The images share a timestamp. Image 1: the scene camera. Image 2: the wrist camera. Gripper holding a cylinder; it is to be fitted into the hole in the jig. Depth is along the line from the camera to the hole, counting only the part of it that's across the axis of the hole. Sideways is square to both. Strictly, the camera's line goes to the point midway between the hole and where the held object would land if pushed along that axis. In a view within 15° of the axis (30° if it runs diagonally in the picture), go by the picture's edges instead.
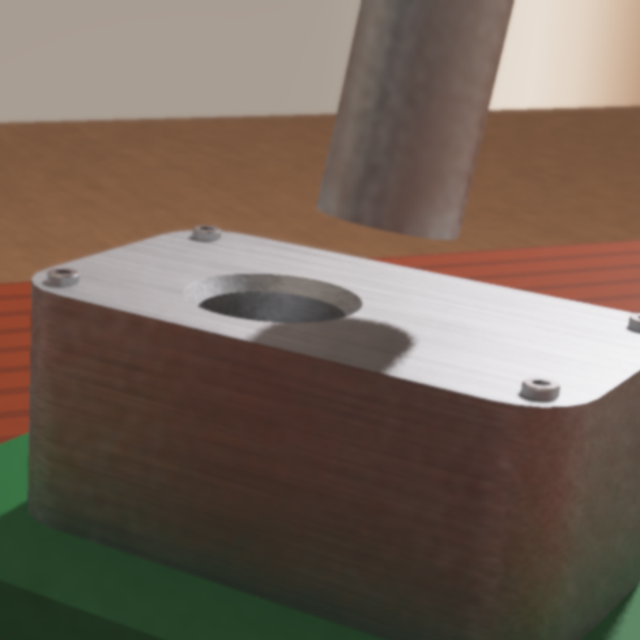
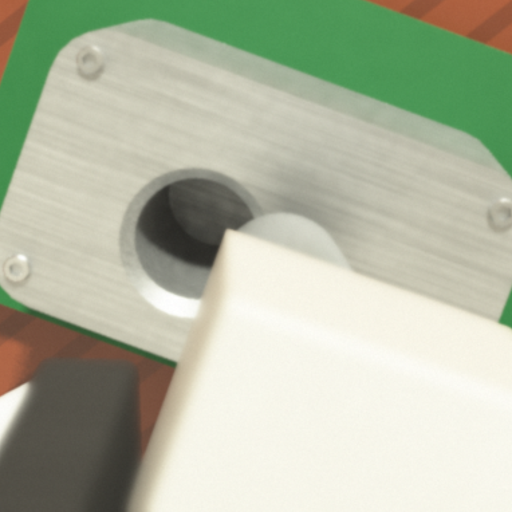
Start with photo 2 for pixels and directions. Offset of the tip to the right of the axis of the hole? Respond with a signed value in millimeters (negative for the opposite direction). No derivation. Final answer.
13.7
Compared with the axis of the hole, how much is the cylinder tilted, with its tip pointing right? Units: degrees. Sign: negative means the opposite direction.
-4
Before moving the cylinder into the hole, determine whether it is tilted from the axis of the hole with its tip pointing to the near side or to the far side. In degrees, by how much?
Far side, 8°
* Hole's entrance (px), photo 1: [272, 296]
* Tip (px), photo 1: [387, 222]
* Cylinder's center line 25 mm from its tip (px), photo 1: [433, 20]
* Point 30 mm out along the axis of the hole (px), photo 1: [289, 63]
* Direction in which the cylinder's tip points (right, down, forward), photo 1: [-0.19, 0.95, 0.25]
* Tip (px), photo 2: [280, 277]
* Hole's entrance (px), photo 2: [194, 242]
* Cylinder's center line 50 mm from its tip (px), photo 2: [312, 401]
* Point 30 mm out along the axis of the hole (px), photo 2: [155, 315]
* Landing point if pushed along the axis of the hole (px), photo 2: [285, 252]
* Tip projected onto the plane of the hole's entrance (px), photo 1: [378, 312]
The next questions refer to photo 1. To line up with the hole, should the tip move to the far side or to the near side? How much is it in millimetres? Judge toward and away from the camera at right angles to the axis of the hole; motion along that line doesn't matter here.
Far side, 3.3 mm
